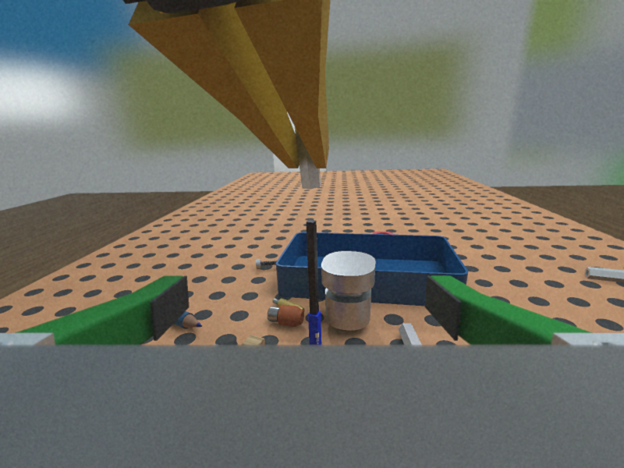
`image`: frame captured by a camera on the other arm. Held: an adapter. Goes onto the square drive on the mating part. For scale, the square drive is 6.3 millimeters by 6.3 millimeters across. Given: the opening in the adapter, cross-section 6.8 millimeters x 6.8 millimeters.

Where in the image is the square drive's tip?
[311, 221]
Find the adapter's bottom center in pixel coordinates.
[311, 186]
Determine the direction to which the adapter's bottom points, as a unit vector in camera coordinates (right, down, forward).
[0.11, 0.93, 0.36]
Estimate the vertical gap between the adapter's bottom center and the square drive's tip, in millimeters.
26.1
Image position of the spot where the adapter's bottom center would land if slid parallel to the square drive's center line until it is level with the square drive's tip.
[312, 219]
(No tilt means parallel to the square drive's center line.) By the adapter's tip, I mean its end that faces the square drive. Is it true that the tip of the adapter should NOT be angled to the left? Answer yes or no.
no
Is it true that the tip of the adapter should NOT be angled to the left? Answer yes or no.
no
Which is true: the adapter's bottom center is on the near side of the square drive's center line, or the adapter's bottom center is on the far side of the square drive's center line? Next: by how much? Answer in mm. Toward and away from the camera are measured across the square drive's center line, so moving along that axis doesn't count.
Can't tell exactly from this view: somewhere between 3.0 mm to the near side and 9.0 mm to the far side. I'd look again from closer, or from another side.
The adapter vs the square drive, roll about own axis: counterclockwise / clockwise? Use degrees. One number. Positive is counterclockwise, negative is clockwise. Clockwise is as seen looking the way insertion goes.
15
